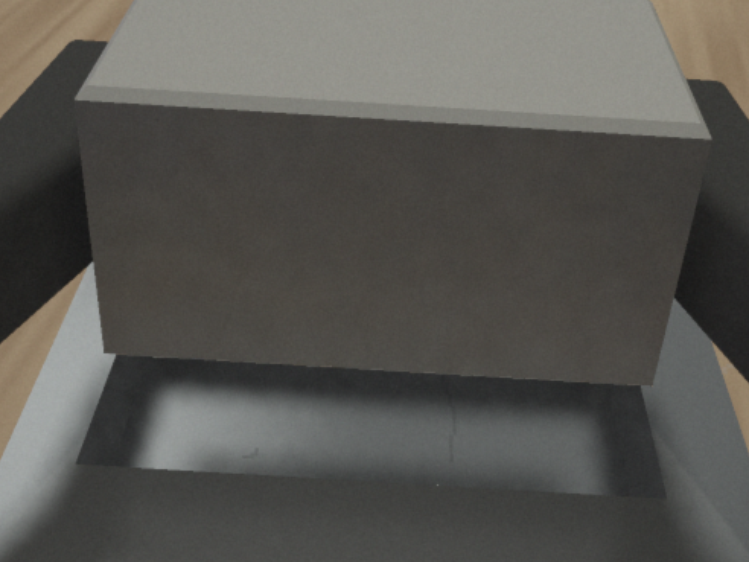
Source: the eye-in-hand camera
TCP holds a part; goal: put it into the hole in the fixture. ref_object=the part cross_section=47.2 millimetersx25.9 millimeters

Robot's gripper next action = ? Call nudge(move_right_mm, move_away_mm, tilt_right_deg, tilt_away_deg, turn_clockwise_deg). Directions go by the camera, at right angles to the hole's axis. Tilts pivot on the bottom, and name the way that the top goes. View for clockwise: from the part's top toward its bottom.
nudge(0.0, -1.3, 0, 0, 0)
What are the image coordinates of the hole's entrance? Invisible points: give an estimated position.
(379, 363)
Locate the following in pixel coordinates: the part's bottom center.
(384, 285)
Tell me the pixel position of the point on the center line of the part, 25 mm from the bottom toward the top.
(398, 48)
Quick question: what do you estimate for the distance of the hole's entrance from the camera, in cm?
11.0 cm
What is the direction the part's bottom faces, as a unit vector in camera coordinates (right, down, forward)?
[-0.06, 0.84, 0.53]
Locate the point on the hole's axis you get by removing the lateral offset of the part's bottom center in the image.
(383, 293)
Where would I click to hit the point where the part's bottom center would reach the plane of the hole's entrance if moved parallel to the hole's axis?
(379, 355)
